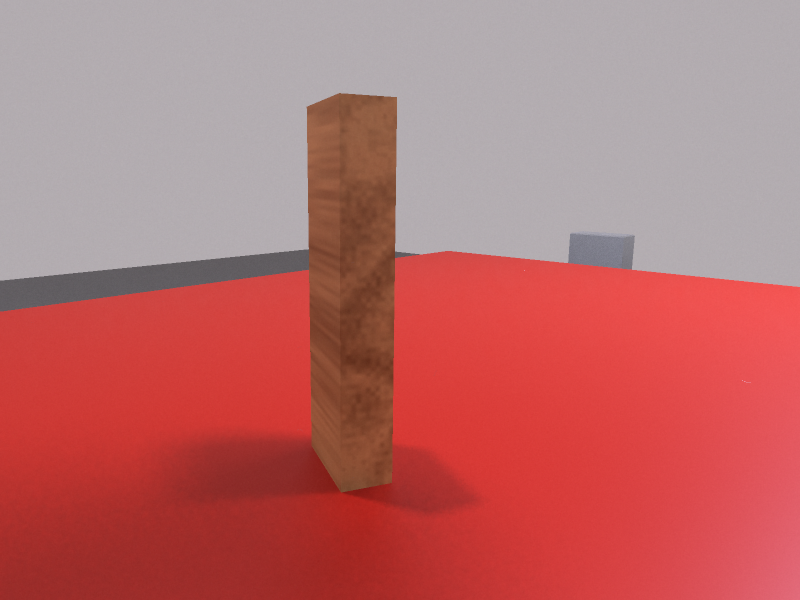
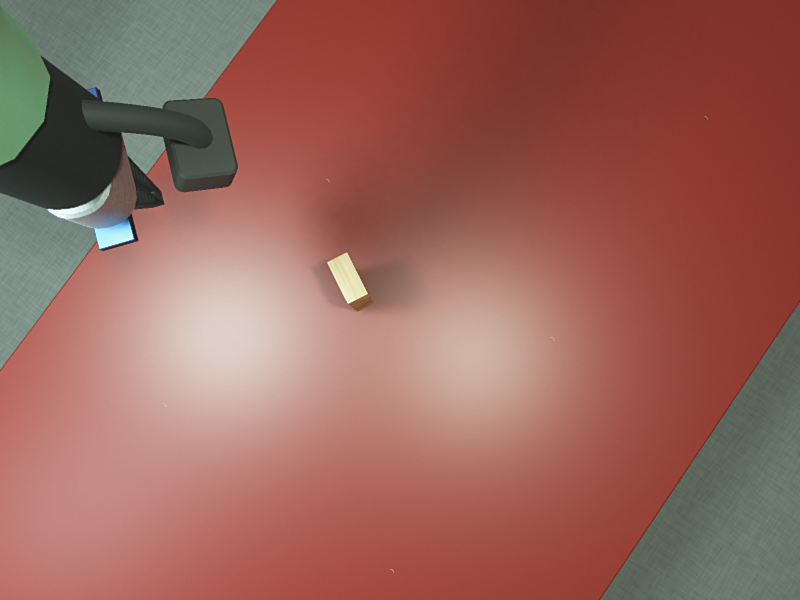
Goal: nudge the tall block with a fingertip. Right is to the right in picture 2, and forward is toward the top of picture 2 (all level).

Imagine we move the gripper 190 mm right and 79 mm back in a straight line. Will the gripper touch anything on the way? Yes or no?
No
